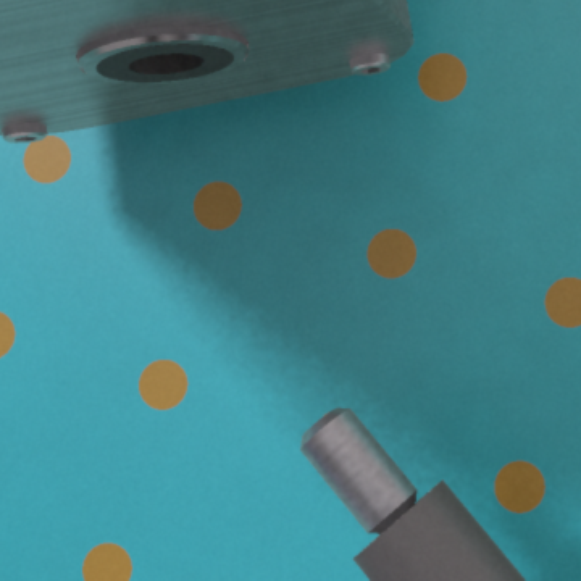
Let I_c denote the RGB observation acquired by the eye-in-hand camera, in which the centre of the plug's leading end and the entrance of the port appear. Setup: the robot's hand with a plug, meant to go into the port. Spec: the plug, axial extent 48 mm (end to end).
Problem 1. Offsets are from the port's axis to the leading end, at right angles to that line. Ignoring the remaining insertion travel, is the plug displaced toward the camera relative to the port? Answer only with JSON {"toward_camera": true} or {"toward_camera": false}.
{"toward_camera": false}

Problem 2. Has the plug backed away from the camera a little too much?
Yes

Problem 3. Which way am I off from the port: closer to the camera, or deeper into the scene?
Deeper into the scene.

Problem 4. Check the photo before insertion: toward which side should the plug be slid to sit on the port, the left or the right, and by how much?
The left, 8.0 mm

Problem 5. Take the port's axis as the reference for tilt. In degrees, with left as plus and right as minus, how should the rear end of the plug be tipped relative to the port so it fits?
+28°

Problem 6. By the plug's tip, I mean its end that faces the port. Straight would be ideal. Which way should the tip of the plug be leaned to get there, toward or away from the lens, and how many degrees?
Toward the lens, 11°
